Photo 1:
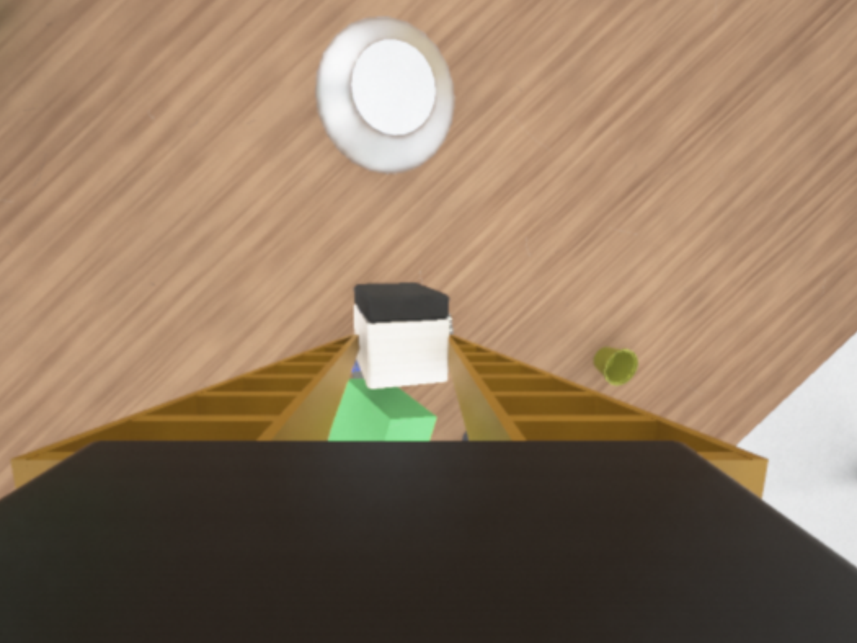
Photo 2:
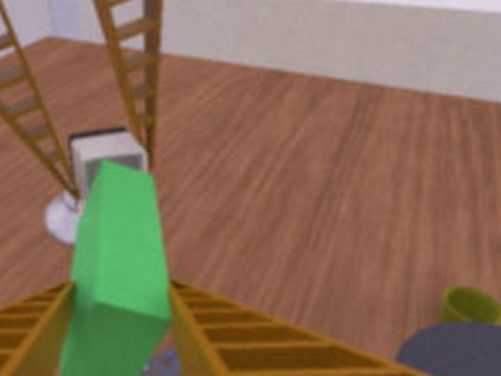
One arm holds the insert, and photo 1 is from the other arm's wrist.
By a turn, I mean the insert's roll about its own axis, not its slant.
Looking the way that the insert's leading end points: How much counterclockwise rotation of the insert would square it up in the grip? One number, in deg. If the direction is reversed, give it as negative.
22.4
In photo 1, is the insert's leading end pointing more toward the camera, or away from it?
toward
